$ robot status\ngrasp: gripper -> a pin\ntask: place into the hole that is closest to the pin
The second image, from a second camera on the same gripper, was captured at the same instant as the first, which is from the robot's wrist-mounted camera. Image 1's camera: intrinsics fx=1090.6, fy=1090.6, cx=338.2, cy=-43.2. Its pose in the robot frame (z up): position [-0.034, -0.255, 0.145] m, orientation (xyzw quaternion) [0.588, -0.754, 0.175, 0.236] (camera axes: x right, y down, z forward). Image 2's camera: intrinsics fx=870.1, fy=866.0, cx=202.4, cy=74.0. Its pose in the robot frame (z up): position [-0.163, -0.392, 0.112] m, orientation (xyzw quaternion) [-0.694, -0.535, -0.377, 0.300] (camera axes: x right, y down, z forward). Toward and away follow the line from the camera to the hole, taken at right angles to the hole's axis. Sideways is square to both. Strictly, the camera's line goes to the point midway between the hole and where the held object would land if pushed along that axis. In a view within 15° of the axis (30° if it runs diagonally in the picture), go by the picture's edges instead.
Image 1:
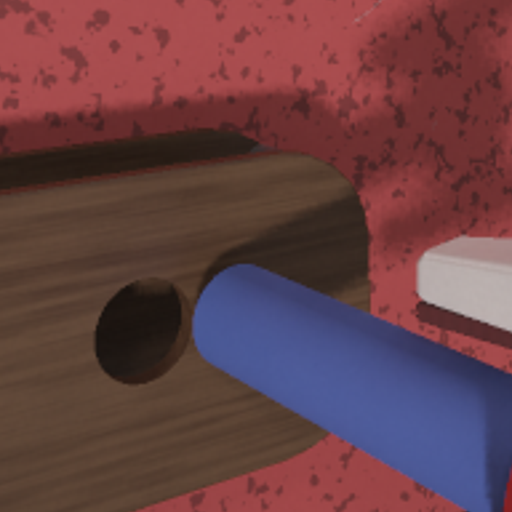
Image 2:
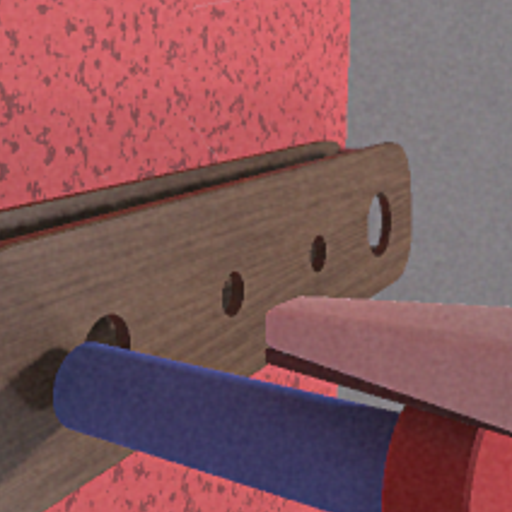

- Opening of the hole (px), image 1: (144, 331)
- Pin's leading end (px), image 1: (236, 315)
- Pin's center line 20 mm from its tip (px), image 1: (340, 366)
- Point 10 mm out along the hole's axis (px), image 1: (181, 357)
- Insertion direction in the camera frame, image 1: [-0.56, -0.01, 0.83]
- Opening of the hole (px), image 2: (106, 354)
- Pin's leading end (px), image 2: (84, 385)
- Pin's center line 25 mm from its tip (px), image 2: (220, 422)
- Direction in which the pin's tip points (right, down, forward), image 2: [-0.79, 0.02, 0.61]
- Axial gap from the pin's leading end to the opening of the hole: 4.1 mm
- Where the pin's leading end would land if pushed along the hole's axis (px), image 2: (63, 380)
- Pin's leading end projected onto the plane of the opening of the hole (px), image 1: (221, 306)
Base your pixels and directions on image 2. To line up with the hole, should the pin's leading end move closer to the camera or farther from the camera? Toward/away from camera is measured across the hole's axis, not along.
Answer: Farther
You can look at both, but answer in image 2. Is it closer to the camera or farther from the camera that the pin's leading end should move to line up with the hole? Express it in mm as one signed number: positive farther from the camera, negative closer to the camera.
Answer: 9.1
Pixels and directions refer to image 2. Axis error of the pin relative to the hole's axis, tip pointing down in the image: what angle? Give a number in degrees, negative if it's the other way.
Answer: -1
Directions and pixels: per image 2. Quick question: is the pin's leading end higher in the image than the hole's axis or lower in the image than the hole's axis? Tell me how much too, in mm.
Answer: 5.1 mm lower
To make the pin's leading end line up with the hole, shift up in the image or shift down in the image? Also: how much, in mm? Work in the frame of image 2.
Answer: 5.1 mm up
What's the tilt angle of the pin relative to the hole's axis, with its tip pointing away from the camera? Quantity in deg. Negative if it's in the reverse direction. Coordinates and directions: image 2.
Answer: 5
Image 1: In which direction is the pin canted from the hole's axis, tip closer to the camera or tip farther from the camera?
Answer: Closer
